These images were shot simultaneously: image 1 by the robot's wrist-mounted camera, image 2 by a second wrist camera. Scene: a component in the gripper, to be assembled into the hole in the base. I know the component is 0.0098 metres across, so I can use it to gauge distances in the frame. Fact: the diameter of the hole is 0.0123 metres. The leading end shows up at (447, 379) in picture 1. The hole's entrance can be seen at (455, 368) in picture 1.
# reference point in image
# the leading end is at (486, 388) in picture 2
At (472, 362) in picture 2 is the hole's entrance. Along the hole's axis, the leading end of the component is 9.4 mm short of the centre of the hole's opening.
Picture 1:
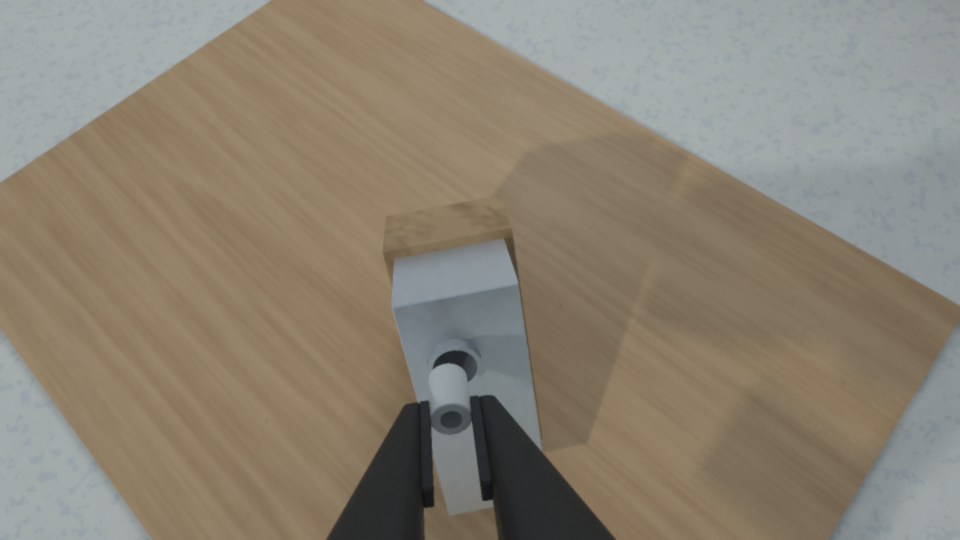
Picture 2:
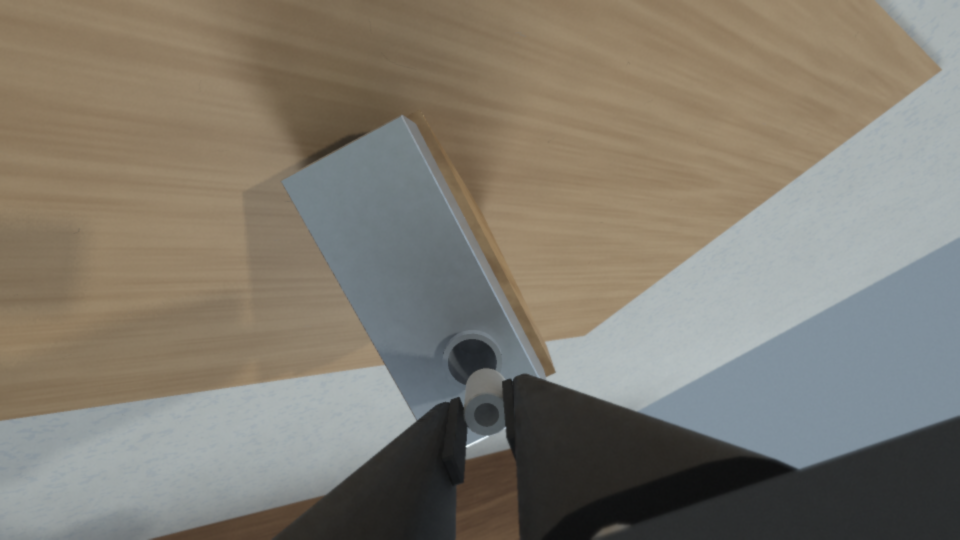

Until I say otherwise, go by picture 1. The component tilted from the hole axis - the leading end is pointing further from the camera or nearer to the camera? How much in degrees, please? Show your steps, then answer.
If it were straight, the component would be seen about 38° from end-on
It's seen about 38° from end-on
Its tail end leans 38 - 38 = 0°
Answer: 0°

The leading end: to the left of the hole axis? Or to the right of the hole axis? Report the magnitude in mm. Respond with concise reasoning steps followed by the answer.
Leading end at (447, 379), hole at (455, 368)
Gap along the axis ≈ 9.4 mm
Pushed straight in, it lands at (445, 357)
Its miss has a component of 8.0 px to the left
Scale that way ≈ 3.69 px/mm
Offset = 8.0 / 3.69 = 2.2 mm
Answer: Left, 2.2 mm

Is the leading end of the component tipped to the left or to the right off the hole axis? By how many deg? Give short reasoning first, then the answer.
Leading end at (447, 379)
10 mm back along its center line: (450, 405)
If it were straight, that would be at (450, 405)
The difference has a component of 0.0 px to the left
At about 4.17 px/mm, that's 0.0 / 4.17 = 0.0 mm
Its tail end leans asin(0.0 / 10) = 0° that way
Answer: 0°

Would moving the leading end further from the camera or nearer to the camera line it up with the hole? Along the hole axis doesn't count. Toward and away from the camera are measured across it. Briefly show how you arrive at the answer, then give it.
Picture 1: leading end at (447, 379), hole at (455, 368)
Picture 2: leading end at (486, 388), hole at (472, 362)
Let g be the gap along the axis, d the offset away from picture 1's camera, and s the offset to the right in picture 1
s ≈ -2.2 mm
In picture 1 it looks 2.4 mm out along the axis: 0.61 g + 0.79 d + 0.01 s = 2.4
In picture 2 it looks 5.7 mm out along the axis: 0.32 g - 0.86 d + 0.4 s = 5.7
Solving: g = 9.4 mm, d = -4.2 mm
Answer: Further
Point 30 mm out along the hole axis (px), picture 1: (463, 449)
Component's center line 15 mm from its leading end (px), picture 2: (486, 414)
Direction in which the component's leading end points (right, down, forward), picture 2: [0.00, -0.17, 0.99]
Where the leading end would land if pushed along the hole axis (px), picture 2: (486, 374)

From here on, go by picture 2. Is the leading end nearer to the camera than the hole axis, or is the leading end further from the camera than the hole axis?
Further

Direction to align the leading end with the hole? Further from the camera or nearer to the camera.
Nearer
